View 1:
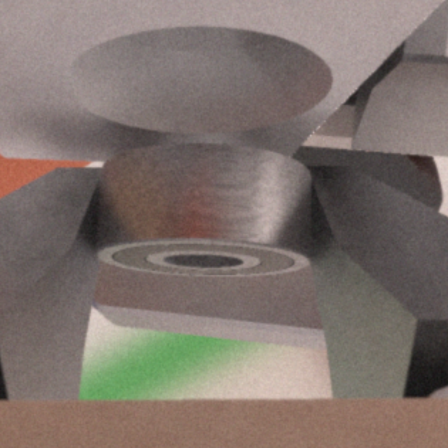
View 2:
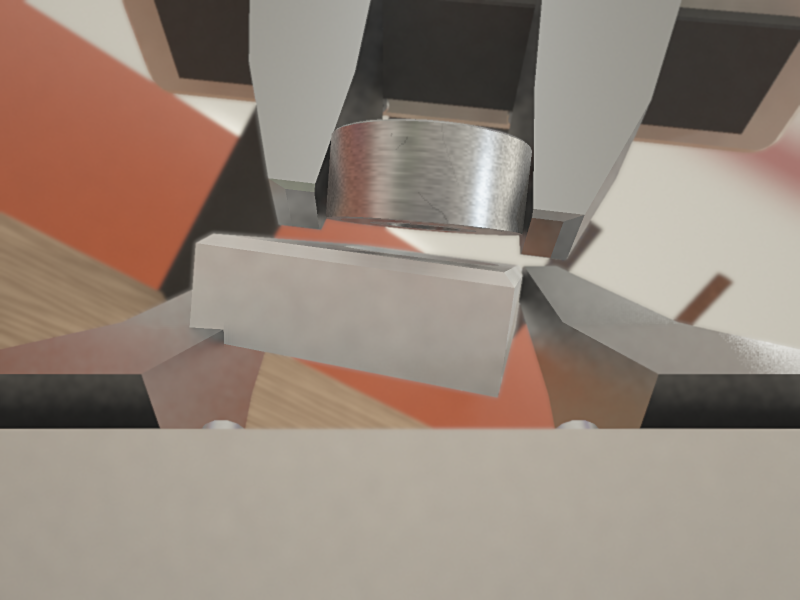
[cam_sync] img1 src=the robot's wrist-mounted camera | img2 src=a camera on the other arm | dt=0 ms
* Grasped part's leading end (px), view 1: (206, 177)
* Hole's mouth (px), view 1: (199, 89)
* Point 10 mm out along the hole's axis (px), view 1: (199, 171)
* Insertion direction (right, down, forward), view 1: [-0.01, -0.97, 0.23]
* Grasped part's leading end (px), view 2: (423, 227)
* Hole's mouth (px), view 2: (421, 255)
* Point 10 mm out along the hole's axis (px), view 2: (427, 204)
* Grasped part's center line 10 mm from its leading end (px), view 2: (429, 161)
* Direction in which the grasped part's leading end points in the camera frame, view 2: [-0.09, 0.99, 0.10]
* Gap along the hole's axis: 4.9 mm
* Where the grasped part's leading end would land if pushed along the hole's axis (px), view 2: (419, 258)
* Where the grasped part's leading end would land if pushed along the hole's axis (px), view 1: (205, 145)

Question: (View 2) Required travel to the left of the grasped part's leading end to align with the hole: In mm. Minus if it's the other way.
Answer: -0.3

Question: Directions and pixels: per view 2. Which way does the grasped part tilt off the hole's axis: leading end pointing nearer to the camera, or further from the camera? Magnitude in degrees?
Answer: 1° nearer

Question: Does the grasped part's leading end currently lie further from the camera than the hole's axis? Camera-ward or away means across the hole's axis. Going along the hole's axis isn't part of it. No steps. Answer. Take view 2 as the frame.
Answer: No

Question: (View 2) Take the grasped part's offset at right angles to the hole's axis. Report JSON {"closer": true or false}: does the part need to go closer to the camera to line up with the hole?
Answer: {"closer": false}

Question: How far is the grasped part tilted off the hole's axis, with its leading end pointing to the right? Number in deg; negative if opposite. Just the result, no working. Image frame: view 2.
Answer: +2

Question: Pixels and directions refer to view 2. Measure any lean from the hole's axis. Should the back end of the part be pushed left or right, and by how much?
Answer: Right, 2°

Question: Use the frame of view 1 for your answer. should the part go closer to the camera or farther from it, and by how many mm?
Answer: closer to the camera, 20.8 mm

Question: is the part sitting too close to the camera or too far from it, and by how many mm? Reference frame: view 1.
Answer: too far from the camera, 20.8 mm
